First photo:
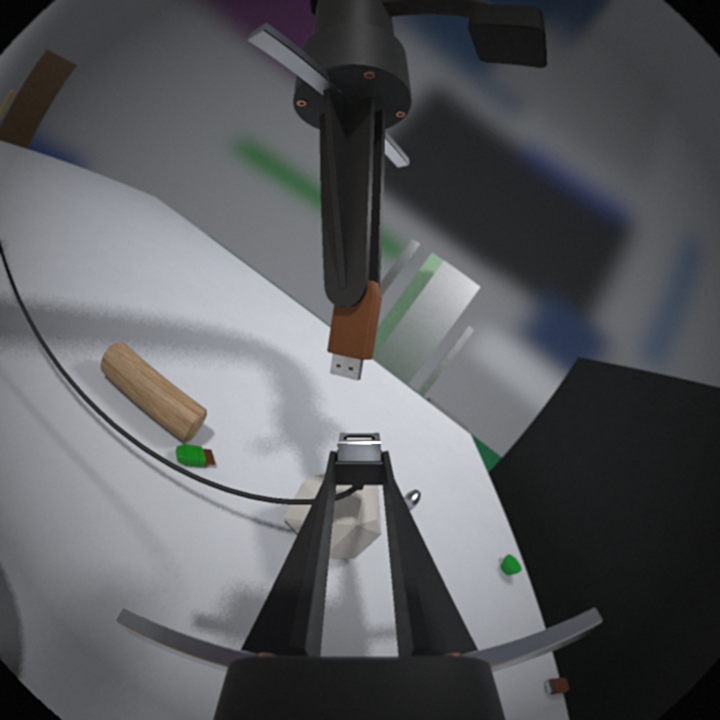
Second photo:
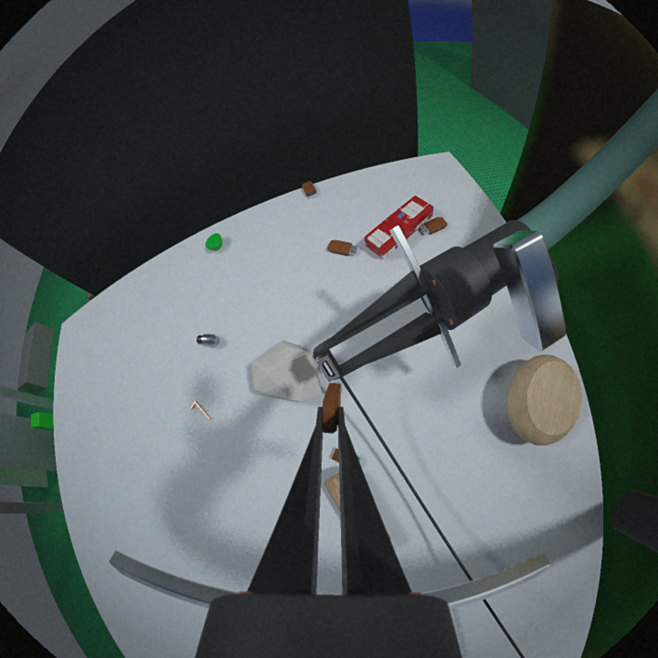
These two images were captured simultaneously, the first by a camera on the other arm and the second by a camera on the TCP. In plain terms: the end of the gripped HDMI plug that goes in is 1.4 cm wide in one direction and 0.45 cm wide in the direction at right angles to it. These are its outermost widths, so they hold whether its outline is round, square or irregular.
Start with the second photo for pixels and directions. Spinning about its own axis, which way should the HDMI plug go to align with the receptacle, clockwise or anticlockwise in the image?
It should go anticlockwise.
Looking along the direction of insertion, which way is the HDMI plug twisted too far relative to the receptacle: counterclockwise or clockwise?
clockwise
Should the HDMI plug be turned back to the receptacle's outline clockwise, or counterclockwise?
counterclockwise
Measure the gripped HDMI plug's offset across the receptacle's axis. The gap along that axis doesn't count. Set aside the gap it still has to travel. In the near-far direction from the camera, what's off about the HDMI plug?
It's too far from the camera.
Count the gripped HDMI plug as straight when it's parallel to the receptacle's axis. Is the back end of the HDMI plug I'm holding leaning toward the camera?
Yes.
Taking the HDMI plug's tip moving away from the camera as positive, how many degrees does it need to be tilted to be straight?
-6°
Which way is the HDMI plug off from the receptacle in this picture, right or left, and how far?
Right, 2.7 mm
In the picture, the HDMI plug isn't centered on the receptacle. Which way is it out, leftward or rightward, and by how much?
Rightward, 2.7 mm
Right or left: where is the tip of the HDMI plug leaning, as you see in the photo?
right
